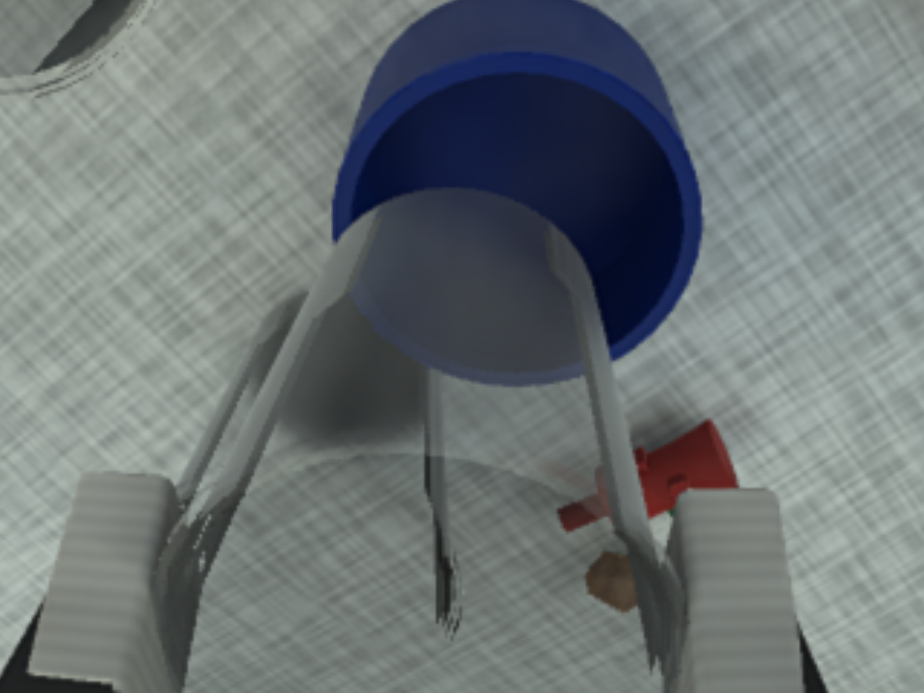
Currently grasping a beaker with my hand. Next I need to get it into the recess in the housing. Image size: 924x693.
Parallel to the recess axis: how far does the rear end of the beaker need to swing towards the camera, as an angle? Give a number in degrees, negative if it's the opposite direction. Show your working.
If it were straight, the beaker would be seen about 30° from end-on
It's seen about 31° from end-on
Its rear end leans 31 - 30 = 1° farther from the camera, so its tip points closer to the camera
=> 1
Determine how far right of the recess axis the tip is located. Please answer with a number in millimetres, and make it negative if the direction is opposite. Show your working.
Tip at (455, 316), recess at (517, 232)
Gap along the axis ≈ 17.3 mm
Pushed straight in, it lands at (459, 254)
Its miss has a component of 56.6 px left
Scale that way ≈ 7.13 px/mm
Offset = 56.6 / 7.13 = 7.9 mm
=> -7.9
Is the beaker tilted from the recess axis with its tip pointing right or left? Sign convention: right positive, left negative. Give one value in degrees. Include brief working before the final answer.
Tip at (455, 316)
50 mm back along its center line: (424, 586)
If it were straight, that would be at (434, 584)
The difference has a component of 10.5 px left
At about 10.7 px/mm, that's 10.5 / 10.7 = 1.0 mm
Its rear end leans asin(1.0 / 50) = 1° that way, so its tip points right
=> 1
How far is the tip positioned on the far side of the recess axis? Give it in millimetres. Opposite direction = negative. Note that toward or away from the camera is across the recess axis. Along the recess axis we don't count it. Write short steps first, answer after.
Tip at (455, 316), recess at (517, 232)
Gap along the axis ≈ 17.3 mm
Pushed straight in, it lands at (459, 254)
Its miss has a component of 24.4 px farther from the camera
Scale that way ≈ 6.37 px/mm
Offset = 24.4 / 6.37 = 3.8 mm
=> 3.8
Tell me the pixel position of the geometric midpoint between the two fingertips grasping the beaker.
(425, 541)
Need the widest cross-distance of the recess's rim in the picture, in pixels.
333
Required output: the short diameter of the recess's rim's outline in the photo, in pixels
298
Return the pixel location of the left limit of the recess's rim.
(350, 227)
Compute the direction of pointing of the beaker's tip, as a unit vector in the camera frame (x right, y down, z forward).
[0.06, -0.47, 0.88]
